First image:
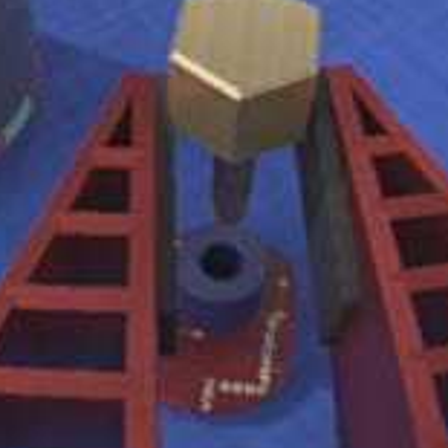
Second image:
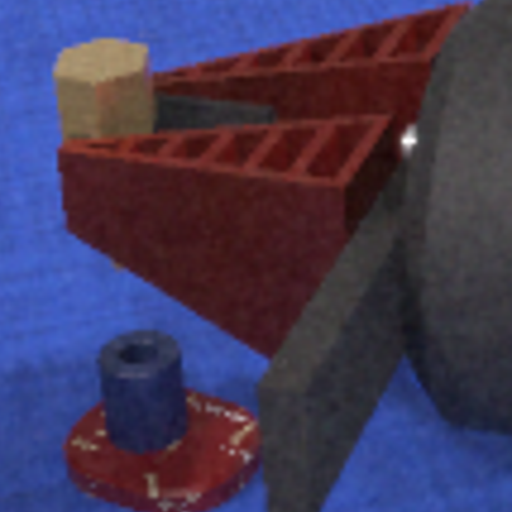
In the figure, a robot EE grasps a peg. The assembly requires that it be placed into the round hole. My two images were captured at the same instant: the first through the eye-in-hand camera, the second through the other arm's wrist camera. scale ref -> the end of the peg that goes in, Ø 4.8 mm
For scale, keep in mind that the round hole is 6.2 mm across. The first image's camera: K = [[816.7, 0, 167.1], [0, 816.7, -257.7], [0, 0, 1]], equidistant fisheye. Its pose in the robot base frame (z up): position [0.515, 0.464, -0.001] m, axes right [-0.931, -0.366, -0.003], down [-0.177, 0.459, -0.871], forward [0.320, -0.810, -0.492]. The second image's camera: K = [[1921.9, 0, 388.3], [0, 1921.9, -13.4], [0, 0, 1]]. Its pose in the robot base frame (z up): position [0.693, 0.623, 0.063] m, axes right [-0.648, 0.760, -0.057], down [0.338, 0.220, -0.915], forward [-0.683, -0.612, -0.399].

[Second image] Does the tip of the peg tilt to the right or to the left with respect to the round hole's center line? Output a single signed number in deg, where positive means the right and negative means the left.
0
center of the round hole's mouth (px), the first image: [222, 260]
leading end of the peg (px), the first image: [228, 209]
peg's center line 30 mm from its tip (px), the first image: [244, 71]
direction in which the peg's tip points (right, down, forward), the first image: [0.00, 0.87, 0.49]
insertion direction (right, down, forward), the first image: [0.00, 0.87, 0.49]
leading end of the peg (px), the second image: [127, 263]
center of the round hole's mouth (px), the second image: [138, 351]
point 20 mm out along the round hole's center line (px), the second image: [124, 245]
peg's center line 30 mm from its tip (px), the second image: [105, 94]
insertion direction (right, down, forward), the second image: [0.06, 0.92, 0.40]
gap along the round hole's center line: 16.9 mm
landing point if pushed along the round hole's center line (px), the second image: [139, 352]
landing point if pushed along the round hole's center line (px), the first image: [222, 261]
